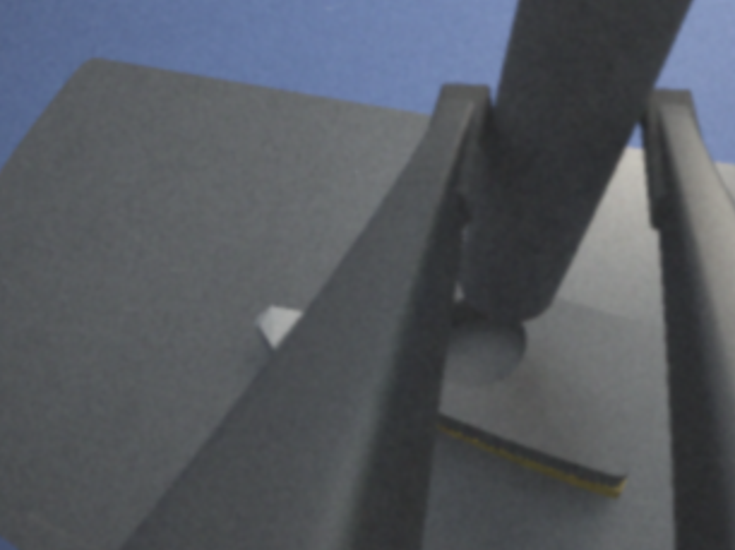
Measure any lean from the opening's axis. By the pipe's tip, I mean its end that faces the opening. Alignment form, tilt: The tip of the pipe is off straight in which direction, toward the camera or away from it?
The tip is off straight by 4° away from the camera.
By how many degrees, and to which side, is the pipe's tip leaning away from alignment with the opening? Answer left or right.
13 degrees, left
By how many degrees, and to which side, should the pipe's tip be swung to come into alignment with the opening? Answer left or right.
13 degrees, right
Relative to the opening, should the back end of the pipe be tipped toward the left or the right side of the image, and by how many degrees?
Toward the left side, 13 degrees
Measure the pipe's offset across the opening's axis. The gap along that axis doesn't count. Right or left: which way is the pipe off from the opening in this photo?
It's off to the right.
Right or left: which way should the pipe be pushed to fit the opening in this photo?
It should be pushed to the left.
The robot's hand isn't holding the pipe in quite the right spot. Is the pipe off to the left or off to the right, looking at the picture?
It's off to the right.
